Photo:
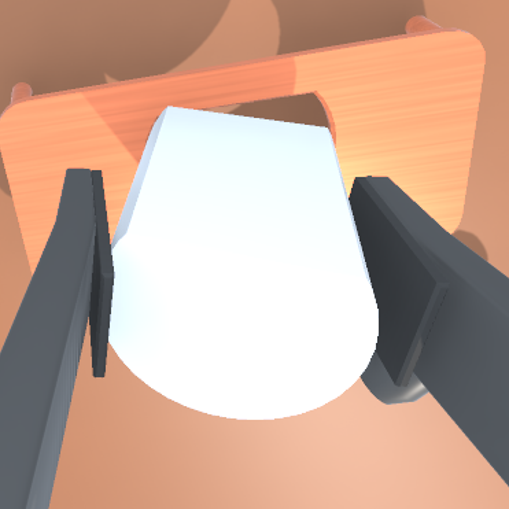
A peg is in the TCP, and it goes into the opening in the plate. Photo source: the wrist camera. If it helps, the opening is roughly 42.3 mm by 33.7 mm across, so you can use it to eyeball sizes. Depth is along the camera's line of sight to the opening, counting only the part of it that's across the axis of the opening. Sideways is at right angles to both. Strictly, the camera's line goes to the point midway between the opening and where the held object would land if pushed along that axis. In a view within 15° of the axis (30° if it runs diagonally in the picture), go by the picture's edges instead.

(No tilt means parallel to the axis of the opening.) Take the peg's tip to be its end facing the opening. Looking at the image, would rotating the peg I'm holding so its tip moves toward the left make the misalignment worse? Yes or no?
No
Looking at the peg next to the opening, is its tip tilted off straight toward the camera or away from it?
Its tip is tilted off away from the camera.
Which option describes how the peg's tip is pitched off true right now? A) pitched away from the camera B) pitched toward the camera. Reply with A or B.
A
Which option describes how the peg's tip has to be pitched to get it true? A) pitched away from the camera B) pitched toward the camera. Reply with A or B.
B
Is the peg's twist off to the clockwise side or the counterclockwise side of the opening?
clockwise
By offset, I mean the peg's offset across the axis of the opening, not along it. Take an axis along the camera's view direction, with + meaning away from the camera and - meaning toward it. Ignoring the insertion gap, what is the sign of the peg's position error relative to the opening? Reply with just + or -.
-
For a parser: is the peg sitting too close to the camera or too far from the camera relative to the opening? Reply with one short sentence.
It is too close to the camera.
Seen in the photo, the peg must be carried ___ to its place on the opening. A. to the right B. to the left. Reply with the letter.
A
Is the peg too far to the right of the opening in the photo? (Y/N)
N
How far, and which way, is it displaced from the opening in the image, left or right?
1.2 mm left
